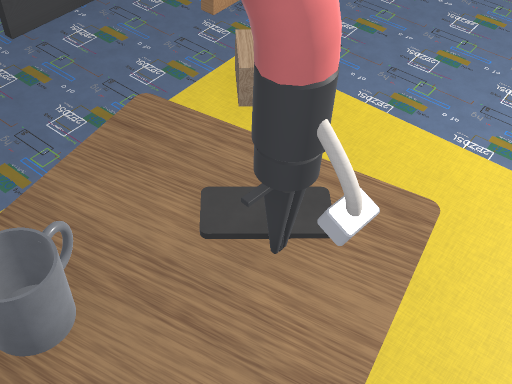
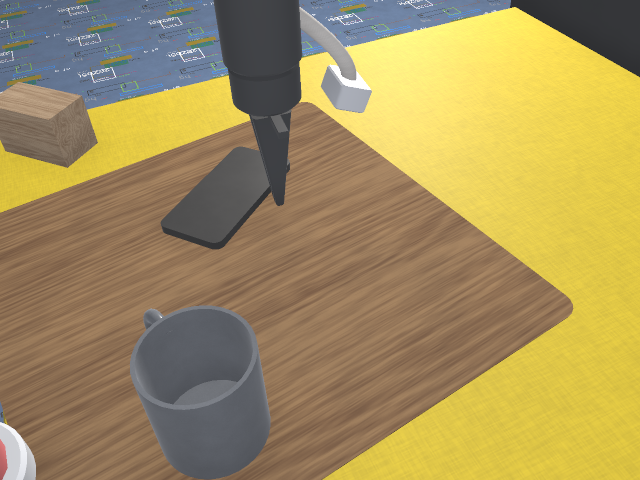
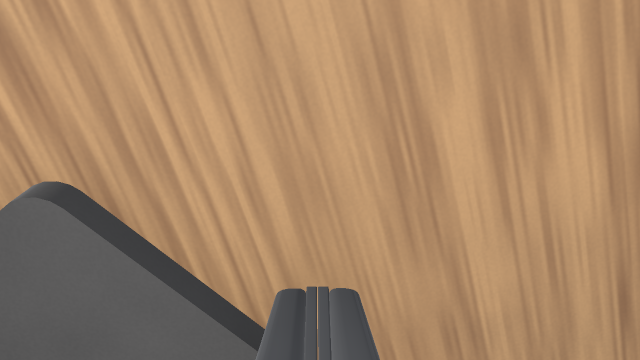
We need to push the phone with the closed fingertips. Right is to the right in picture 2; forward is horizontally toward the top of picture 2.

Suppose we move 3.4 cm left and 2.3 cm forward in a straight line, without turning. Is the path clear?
No
